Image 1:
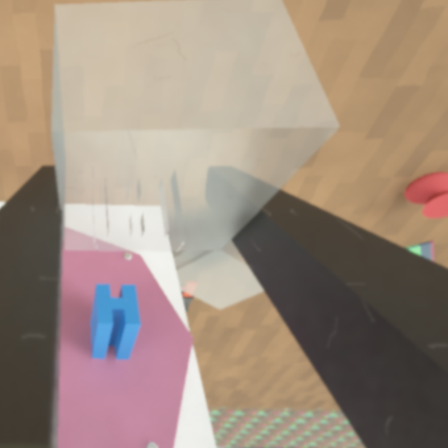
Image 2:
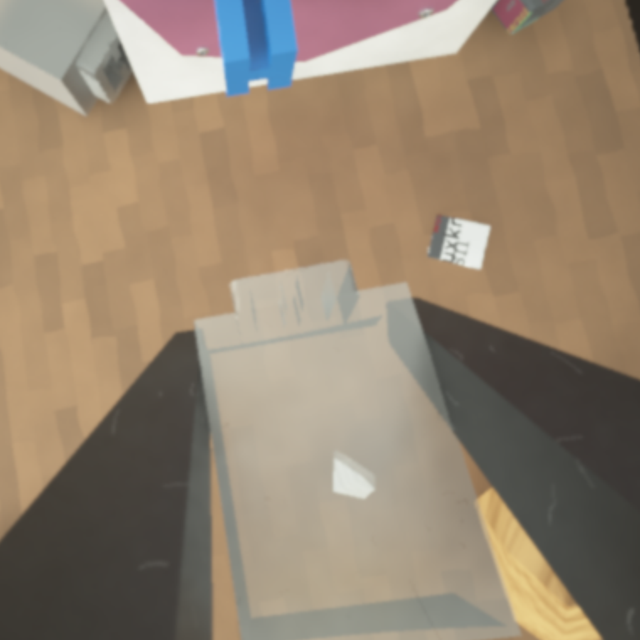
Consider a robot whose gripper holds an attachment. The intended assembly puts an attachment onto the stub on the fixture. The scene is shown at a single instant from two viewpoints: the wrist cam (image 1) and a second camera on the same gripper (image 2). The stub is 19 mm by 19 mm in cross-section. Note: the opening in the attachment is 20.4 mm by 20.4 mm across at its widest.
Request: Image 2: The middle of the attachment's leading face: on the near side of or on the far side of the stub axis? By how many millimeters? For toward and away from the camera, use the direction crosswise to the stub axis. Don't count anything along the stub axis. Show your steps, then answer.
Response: Image 2: leading end at [287, 290], stub at [259, 75]
Image 1: leading end at [133, 211], stub at [117, 303]
Let g be the gap along the axis, d the offset away from image 2's camera, and s the offset to the right in image 2
s ≈ -0.4 mm
In image 2 it looks 55.9 mm out along the axis: 0.89 g + 0.46 d = 55.9
In image 1 it looks 32.8 mm out along the axis: 0.47 g + 0.81 d - 0.34 s = 32.8
Solving: g = 59.9 mm, d = 5.5 mm
So: far side, 5.5 mm
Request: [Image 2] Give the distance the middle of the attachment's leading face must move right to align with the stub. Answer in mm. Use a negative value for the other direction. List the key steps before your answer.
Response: Leading end at [287, 290], stub at [259, 75]
Gap along the axis ≈ 59.9 mm
Pushed straight on, it lands at [259, 85]
Its miss has a component of 1.5 px left
Scale that way ≈ 3.61 px/mm
Offset = 1.5 / 3.61 = 0.4 mm
So: 0.4
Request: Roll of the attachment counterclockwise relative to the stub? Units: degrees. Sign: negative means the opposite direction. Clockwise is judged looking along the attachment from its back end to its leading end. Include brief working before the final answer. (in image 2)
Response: Across its leading end, its midline runs from [233, 300] to [342, 280]
Matched to the stub, that would run from [233, 300] to [342, 280]
So it's rolled about 0°
So: 0
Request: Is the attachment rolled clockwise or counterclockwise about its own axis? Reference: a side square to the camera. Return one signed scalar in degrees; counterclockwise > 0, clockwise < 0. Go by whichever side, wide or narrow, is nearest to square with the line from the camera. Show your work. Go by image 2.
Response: Across its leading end, its midline runs from [233, 300] to [342, 280]
Square to the camera, that would run from [233, 302] to [343, 278]
So it's rolled about 6° clockwise
So: -6
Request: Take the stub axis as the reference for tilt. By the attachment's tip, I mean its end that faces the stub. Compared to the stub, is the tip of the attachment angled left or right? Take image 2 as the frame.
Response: Left.
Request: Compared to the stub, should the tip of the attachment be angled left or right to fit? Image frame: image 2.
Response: Right.
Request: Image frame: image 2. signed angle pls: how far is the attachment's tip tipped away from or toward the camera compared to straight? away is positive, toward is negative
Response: +16°
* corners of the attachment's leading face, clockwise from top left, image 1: [91, 175], [169, 174], [181, 251], [94, 251]
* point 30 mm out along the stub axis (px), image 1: [125, 268]
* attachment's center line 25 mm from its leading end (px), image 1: [142, 180]
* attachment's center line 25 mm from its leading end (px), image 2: [307, 379]
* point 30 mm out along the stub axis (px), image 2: [273, 180]
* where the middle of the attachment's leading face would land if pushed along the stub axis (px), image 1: [116, 291]
